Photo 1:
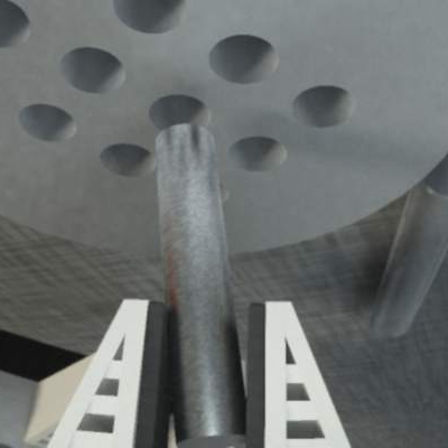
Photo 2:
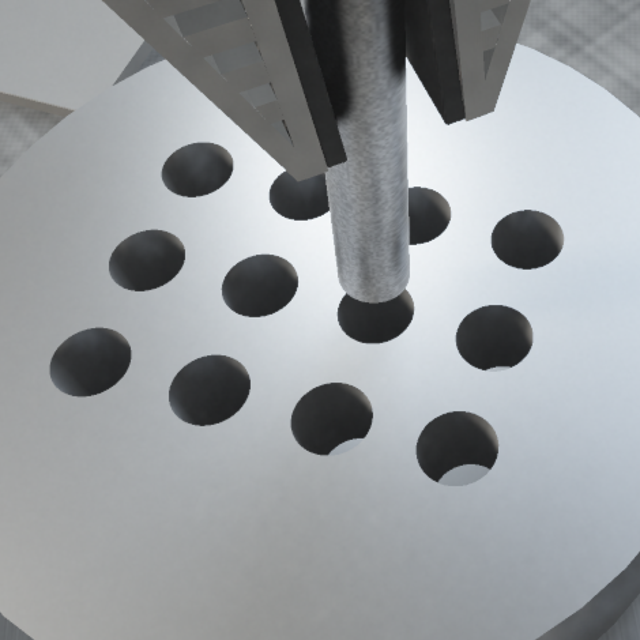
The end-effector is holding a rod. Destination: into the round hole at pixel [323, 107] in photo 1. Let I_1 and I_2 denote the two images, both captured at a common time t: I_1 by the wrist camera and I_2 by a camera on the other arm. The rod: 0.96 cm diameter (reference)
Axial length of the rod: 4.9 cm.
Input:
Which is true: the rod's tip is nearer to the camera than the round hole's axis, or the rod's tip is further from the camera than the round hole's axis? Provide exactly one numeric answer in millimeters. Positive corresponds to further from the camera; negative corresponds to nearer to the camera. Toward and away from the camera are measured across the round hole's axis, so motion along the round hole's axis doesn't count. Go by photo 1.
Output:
1.1

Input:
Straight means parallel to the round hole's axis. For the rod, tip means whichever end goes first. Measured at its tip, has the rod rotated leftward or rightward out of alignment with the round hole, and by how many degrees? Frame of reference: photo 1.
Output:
Leftward, 8°

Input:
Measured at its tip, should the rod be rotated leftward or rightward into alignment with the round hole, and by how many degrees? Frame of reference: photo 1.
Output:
Rightward, 8°

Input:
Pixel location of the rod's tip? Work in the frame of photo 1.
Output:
[184, 142]

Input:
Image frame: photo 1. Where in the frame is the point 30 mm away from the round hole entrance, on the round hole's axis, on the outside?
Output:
[336, 267]

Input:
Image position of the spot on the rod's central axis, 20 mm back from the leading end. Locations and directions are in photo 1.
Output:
[194, 249]

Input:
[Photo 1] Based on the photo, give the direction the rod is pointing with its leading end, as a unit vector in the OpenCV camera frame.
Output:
[-0.11, -0.76, 0.64]

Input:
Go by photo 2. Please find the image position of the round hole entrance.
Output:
[527, 239]

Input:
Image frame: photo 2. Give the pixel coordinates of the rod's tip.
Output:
[374, 274]

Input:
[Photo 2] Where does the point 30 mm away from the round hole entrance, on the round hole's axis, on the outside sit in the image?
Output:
[519, 87]

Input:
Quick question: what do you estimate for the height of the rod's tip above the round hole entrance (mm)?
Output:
6.7

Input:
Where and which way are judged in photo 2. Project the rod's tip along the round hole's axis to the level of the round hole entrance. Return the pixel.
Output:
[382, 301]

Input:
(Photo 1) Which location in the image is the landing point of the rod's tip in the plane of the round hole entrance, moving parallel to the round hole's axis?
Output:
[187, 111]
